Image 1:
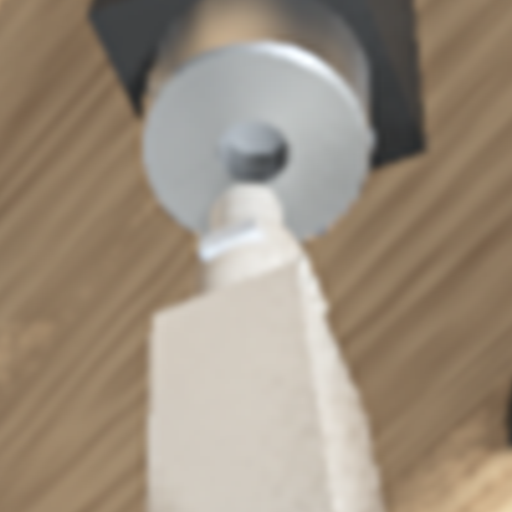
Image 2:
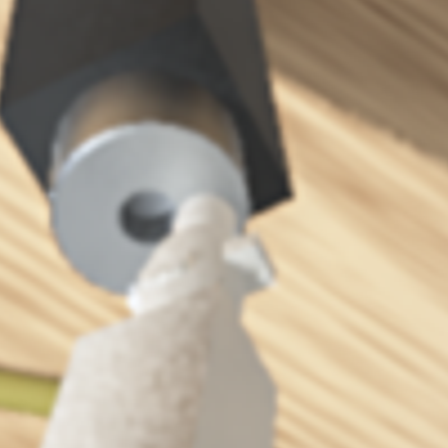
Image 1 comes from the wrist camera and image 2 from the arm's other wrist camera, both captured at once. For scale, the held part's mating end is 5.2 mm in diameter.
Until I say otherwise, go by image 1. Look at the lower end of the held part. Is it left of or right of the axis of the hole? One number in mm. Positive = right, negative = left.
-0.1
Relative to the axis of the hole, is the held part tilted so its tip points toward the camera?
No
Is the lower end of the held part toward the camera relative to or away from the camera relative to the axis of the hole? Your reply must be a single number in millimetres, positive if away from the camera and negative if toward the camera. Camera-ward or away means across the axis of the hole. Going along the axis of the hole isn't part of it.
5.1
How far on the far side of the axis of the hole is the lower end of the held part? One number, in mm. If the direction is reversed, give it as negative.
5.1
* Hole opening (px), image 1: [254, 152]
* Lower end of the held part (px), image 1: [246, 214]
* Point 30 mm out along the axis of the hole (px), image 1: [232, 370]
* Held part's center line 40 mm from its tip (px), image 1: [270, 471]
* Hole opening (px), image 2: [148, 217]
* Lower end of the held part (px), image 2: [207, 221]
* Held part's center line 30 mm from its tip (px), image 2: [172, 390]
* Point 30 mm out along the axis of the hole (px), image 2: [154, 412]
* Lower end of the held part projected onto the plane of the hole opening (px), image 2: [206, 218]
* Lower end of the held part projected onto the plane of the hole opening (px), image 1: [246, 211]
